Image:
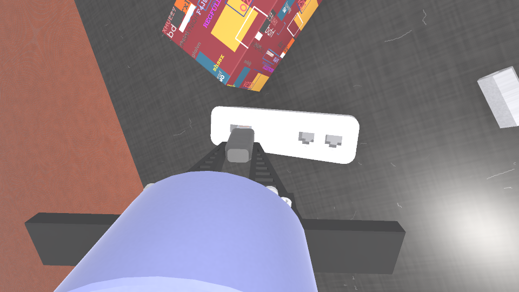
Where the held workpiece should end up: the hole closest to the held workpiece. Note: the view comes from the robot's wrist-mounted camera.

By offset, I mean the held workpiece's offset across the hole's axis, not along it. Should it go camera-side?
No.
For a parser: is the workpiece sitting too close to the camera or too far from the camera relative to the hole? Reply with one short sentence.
It is too close to the camera.
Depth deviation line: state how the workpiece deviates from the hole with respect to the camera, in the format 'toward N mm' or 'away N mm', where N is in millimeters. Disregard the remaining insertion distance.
toward 12.9 mm
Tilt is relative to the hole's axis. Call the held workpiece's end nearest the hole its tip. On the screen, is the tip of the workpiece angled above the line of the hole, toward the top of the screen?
Yes
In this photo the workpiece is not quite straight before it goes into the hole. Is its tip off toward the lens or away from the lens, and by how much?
Away from the lens, 17°
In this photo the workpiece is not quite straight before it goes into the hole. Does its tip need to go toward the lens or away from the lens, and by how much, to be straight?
Toward the lens, 17°
